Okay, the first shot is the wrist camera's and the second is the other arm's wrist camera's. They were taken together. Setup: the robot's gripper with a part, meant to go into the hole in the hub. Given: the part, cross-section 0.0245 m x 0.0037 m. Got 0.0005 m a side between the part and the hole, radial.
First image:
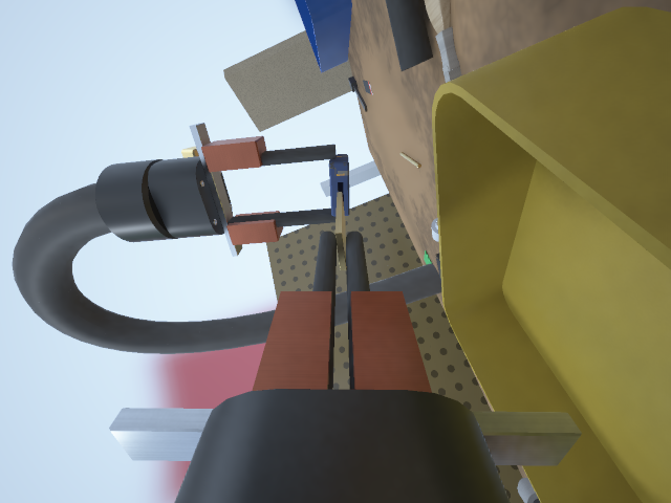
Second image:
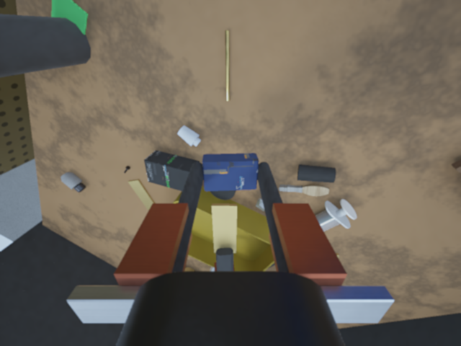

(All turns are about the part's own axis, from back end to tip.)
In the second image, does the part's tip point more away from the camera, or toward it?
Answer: Toward
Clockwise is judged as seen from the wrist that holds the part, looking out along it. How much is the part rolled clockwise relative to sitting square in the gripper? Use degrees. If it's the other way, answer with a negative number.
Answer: -6
